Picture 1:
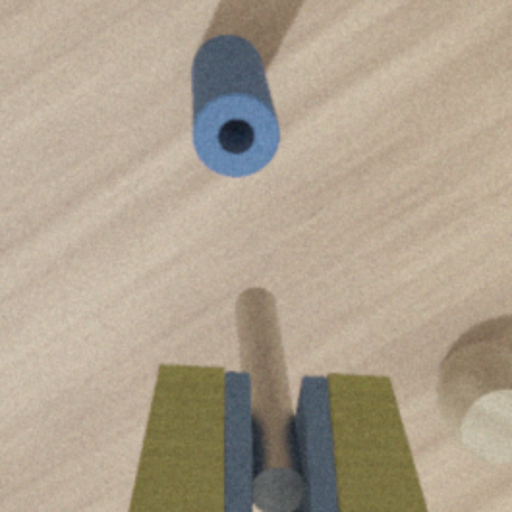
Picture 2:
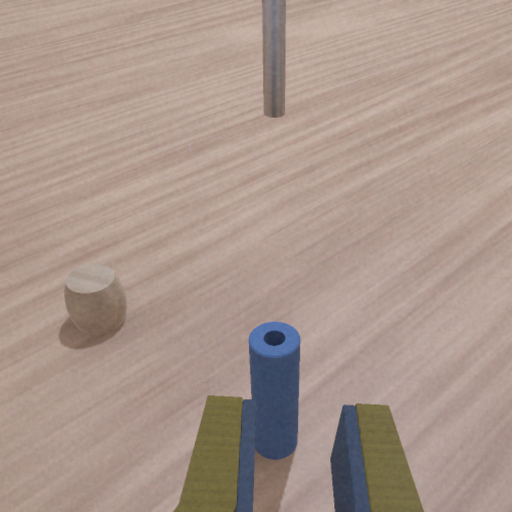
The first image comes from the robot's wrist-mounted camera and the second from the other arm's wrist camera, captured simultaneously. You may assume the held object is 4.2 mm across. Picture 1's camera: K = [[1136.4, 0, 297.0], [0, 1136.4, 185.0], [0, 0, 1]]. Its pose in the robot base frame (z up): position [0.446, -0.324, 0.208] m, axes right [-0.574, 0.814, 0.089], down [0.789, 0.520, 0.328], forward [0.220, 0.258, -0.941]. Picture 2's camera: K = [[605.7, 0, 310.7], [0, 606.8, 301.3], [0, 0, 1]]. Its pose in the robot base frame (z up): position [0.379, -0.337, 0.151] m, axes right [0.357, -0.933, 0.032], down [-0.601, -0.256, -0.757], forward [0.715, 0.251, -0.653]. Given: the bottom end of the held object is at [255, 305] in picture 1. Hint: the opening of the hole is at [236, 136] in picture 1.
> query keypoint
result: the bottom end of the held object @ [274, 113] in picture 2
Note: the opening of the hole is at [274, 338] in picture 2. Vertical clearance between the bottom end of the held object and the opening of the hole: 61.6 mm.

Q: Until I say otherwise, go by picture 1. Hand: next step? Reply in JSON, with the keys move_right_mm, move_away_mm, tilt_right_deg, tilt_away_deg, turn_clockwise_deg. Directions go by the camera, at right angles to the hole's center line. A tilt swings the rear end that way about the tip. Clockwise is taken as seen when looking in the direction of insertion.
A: {"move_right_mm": 0.4, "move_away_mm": 0.3, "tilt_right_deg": 0, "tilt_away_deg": 0, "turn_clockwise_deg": 0}
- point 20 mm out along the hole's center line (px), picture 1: [242, 178]
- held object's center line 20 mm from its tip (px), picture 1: [267, 404]
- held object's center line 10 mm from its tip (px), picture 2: [274, 61]
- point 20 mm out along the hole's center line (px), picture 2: [273, 278]
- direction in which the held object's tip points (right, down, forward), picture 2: [-0.04, 0.76, 0.65]
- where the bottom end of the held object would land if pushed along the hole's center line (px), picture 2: [276, 338]
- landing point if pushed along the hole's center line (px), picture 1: [233, 134]

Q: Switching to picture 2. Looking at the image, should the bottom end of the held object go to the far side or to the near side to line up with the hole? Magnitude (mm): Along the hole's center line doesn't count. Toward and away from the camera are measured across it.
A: 0.2 mm to the far side
